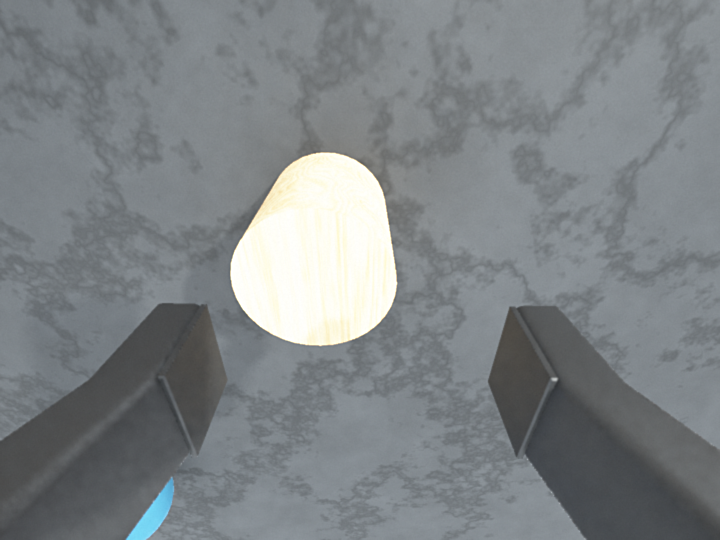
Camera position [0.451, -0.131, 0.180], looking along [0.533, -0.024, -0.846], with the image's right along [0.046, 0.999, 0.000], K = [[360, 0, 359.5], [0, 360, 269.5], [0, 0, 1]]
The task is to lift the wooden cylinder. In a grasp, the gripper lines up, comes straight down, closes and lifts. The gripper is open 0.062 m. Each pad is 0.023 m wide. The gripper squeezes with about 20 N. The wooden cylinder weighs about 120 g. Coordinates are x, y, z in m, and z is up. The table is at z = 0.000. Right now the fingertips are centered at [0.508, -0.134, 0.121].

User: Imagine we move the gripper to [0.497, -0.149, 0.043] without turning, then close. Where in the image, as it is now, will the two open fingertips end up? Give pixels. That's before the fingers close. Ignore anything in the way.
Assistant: [237, 182] and [397, 184]

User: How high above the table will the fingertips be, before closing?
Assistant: 0.043 m

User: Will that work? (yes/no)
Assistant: no

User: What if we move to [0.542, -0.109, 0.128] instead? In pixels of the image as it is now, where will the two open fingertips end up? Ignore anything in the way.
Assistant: [339, 457] and [583, 458]

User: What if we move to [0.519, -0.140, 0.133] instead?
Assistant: [181, 424] and [474, 425]

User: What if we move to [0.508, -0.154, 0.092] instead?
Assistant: [181, 276] and [394, 277]

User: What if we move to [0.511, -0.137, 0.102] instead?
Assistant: [233, 304] and [461, 306]
